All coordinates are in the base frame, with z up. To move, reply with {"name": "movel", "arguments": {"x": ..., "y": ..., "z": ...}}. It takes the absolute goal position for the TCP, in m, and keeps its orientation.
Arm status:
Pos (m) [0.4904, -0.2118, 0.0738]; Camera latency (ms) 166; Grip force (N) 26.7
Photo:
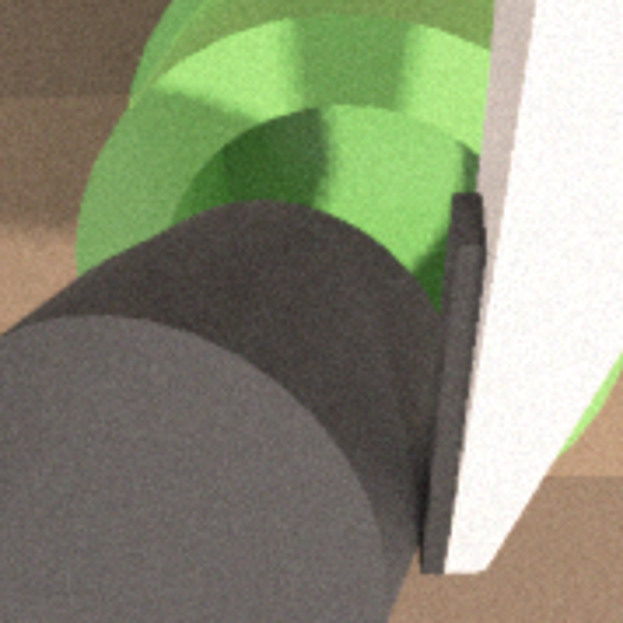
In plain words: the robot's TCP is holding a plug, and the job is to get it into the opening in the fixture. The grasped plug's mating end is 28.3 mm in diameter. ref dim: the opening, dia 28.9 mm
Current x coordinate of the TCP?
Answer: 0.4904

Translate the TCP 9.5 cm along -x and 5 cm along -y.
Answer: {"name": "movel", "arguments": {"x": 0.3954, "y": -0.2618, "z": 0.0738}}
